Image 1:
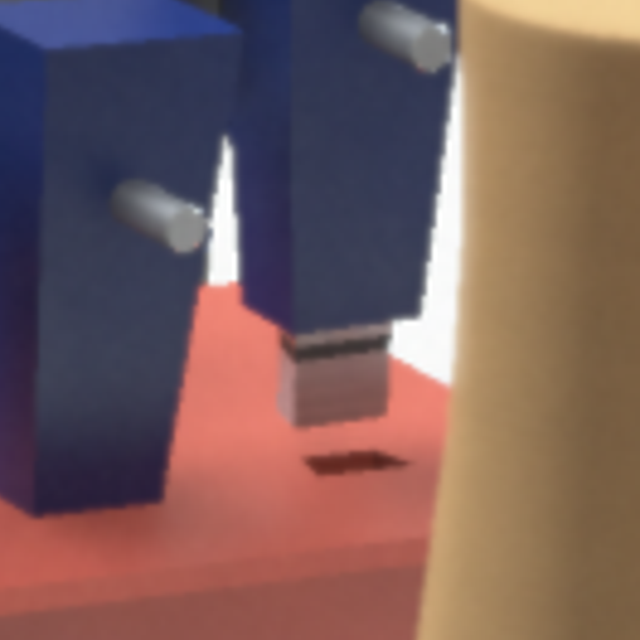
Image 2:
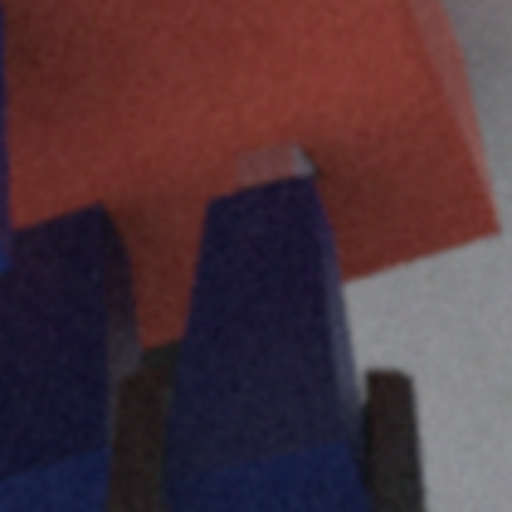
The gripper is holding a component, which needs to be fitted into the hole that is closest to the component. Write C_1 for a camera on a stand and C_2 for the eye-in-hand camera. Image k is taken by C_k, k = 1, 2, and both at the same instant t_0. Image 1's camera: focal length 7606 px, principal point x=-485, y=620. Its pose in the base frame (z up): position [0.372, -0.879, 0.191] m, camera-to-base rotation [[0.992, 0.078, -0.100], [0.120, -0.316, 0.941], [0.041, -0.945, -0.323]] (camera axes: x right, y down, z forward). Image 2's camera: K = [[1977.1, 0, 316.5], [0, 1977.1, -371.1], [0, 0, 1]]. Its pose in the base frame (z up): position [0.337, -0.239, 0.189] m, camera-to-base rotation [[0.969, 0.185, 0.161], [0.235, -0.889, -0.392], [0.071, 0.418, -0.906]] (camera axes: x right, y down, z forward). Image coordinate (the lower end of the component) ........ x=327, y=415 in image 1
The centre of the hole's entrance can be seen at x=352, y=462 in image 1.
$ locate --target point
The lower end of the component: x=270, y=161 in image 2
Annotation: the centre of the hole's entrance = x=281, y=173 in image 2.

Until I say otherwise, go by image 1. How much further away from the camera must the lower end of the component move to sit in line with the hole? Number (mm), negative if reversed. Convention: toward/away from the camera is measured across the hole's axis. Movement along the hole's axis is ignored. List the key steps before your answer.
Image 1: tip at x=327, y=415, hole at x=352, y=462
Image 2: tip at x=270, y=161, hole at x=281, y=173
Let g be the gap along the axis, d the offset away from image 1's camera, and s the offset to the right in image 1
s ≈ -2.0 mm
In image 1 it looks 3.1 mm out along the axis: 0.95 g + 0.3 d = 3.1
In image 2 it looks -1.2 mm out along the axis: 0.65 g - 0.73 d + 0.23 s = -1.2
Solving: g = 2.3 mm, d = 3.1 mm
Answer: -3.1
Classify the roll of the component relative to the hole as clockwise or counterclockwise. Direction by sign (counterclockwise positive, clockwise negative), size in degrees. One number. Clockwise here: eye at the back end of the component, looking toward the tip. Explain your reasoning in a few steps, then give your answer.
Across its tip, its midline runs from x=280, y=422 to x=374, y=409
Matched to the hole, that would run from x=281, y=423 to x=372, y=408
So it's rolled about 3° clockwise
Answer: -3
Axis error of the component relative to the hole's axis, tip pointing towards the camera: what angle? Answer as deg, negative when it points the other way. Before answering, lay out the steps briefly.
If it were straight, the component would be seen about 73° from end-on
It's seen about 72° from end-on
Its back end leans 73 - 72 = 1° closer to the camera, so its tip points farther from the camera
Answer: -1
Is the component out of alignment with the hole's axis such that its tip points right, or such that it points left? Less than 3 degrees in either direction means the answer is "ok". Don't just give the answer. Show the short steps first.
Tip at x=327, y=415
20 mm back along its center line: x=336, y=143
If it were straight, that would be at x=349, y=141
The difference has a component of 12.2 px left
At about 14.45 px/mm, that's 12.2 / 14.45 = 0.8 mm
Its back end leans asin(0.8 / 20) = 2° that way, so its tip points right
Answer: ok
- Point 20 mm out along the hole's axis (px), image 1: x=374, y=187
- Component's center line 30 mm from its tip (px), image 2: x=271, y=400
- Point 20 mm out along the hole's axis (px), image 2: x=293, y=320
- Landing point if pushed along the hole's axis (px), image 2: x=269, y=146
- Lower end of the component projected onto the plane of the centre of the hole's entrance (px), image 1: x=324, y=447
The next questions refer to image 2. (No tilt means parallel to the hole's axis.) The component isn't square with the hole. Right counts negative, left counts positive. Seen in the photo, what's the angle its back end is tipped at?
3°
